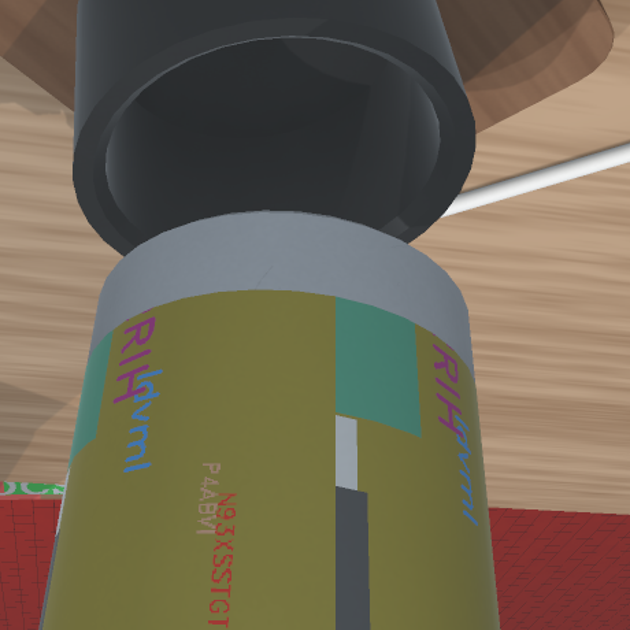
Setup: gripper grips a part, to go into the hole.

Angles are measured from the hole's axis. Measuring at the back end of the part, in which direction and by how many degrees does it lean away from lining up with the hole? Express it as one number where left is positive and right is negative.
+8°
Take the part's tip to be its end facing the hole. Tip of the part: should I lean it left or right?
Left.
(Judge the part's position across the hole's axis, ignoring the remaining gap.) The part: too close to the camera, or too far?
Too far
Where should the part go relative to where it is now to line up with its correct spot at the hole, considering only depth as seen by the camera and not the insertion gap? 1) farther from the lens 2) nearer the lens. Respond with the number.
2
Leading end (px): [280, 317]
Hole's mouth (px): [273, 174]
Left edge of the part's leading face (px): [117, 318]
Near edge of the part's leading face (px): [265, 210]
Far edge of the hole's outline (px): [286, 271]
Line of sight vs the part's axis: 56°
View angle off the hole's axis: 49°
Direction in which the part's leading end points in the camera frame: [0.09, -0.76, 0.64]
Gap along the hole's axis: 27.2 mm
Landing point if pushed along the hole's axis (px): [262, 179]
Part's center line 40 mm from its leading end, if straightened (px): [316, 593]
